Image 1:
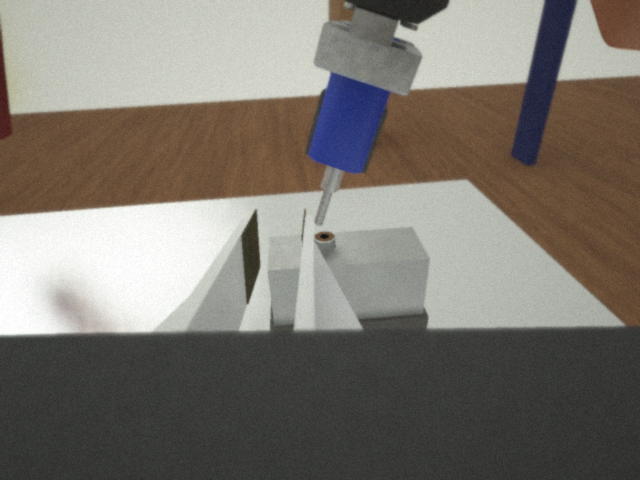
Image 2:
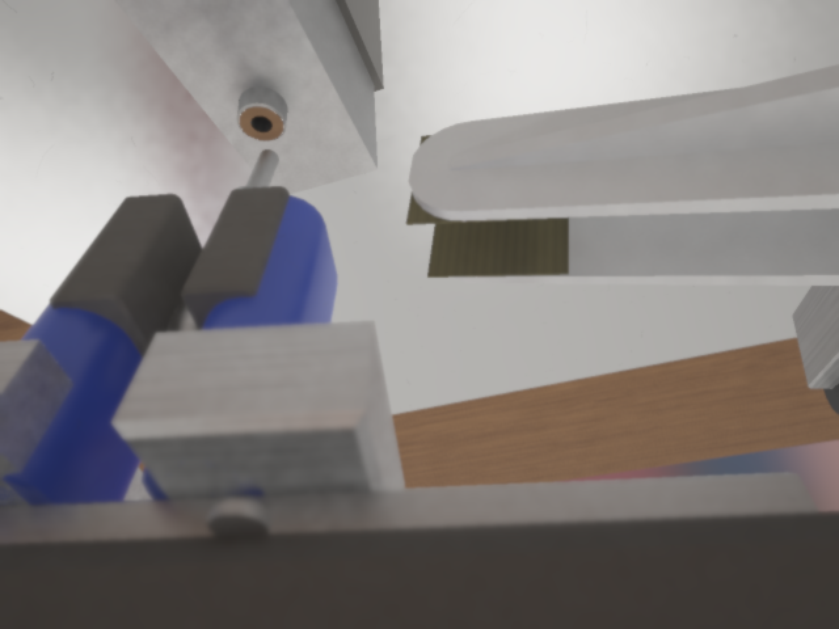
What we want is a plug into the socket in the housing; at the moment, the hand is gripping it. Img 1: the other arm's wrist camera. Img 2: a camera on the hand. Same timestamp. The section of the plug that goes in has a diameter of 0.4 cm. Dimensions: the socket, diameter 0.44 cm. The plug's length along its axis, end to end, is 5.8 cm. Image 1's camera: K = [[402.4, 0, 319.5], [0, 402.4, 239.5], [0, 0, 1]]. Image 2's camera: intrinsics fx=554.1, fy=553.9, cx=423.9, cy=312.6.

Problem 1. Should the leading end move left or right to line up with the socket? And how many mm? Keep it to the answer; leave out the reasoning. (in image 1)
right, 2.7 mm
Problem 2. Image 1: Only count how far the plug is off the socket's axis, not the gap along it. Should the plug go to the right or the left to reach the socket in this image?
The right
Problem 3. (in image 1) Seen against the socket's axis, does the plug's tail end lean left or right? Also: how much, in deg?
right, 17°
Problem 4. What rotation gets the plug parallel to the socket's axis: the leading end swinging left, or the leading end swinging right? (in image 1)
right
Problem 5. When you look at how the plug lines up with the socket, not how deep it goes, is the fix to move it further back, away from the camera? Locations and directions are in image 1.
Yes
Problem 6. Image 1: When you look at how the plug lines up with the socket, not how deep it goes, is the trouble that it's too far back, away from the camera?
No
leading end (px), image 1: (318, 224)
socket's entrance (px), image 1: (324, 236)
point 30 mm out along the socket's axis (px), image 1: (322, 174)
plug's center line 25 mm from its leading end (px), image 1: (333, 173)
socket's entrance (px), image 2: (261, 124)
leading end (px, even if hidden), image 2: (269, 156)
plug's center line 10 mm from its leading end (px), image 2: (259, 181)
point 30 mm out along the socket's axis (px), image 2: (249, 238)
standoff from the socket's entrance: 7.1 mm
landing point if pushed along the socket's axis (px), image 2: (272, 132)
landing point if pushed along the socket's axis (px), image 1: (318, 237)
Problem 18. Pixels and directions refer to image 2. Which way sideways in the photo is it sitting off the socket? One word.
right
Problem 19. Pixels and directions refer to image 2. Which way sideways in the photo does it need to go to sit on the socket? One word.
left
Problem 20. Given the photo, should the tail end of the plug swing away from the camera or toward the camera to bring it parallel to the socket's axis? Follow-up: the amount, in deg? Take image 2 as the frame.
away, 15°
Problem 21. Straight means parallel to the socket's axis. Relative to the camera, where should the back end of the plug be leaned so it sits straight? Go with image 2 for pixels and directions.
Away from the camera
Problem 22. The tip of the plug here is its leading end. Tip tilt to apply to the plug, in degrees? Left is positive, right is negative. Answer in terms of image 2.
+9°
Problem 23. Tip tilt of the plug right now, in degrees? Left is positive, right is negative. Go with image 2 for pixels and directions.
-9°
